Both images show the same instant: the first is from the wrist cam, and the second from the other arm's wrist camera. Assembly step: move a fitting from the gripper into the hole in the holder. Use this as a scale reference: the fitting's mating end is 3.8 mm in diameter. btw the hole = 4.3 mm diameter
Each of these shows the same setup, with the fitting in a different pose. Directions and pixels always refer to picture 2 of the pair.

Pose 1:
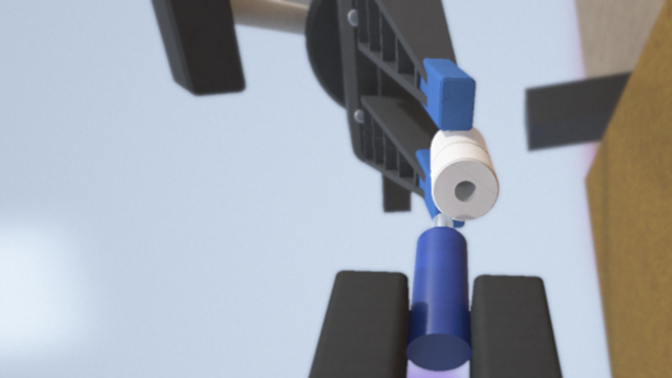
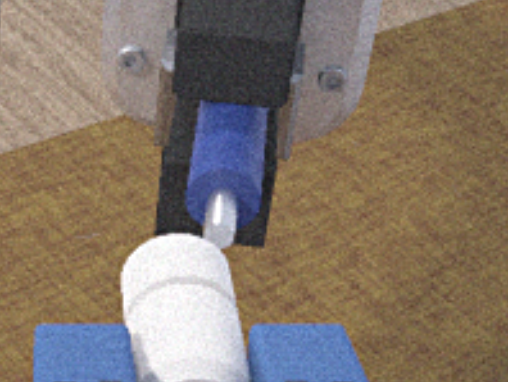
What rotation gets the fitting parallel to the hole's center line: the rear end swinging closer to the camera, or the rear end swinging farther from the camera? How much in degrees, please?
0°
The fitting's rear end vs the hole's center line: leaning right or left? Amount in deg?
10° right
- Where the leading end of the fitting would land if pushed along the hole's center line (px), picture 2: (221, 248)

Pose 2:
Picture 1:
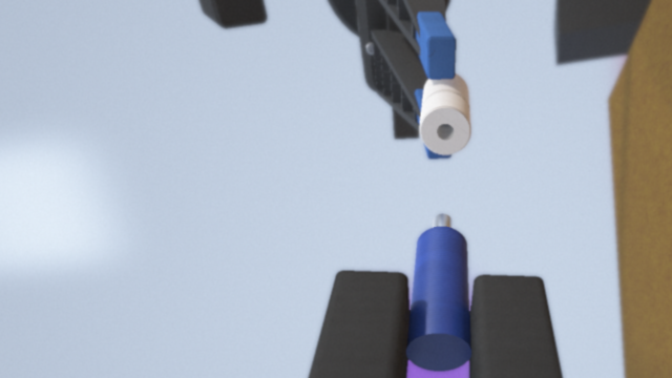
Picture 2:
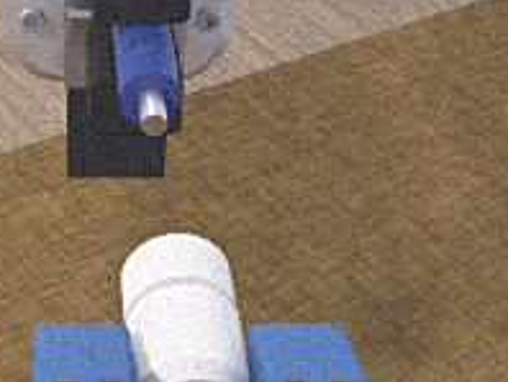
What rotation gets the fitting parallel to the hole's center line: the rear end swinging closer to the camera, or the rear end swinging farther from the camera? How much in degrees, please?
0°
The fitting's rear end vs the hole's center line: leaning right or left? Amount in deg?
0°
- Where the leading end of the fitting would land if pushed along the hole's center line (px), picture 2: (175, 276)

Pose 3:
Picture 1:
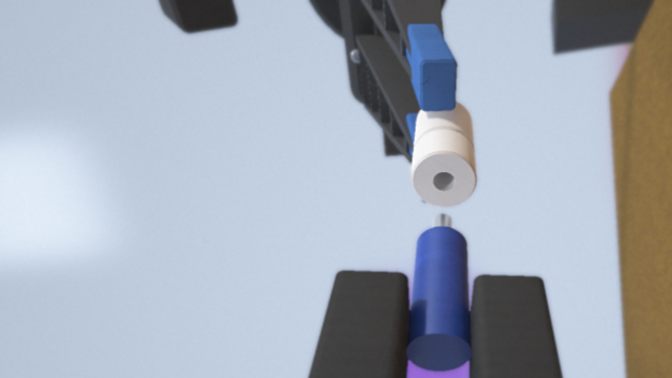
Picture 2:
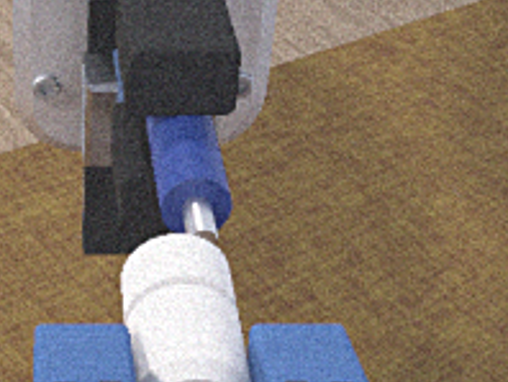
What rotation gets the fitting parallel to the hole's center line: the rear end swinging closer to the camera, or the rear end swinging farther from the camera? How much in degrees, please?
1° farther
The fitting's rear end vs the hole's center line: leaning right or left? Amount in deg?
1° left
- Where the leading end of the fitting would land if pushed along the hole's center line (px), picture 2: (209, 276)

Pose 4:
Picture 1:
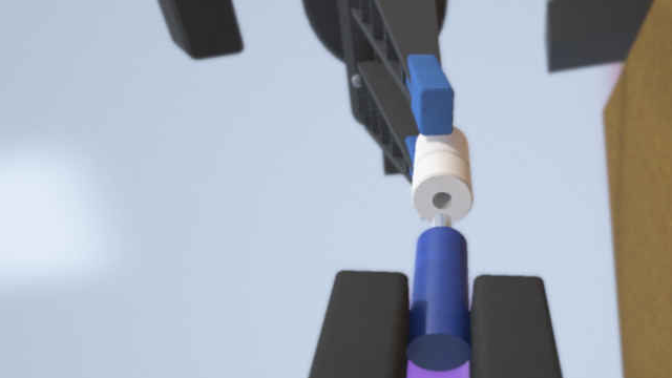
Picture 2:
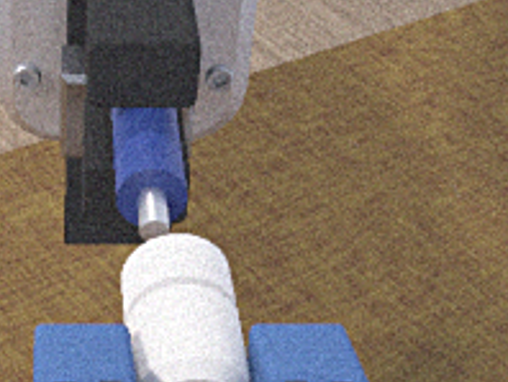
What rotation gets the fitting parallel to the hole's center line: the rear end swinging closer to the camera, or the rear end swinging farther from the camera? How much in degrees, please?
1° farther
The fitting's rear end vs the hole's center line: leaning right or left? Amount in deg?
1° right
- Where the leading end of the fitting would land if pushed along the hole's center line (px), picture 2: (160, 276)
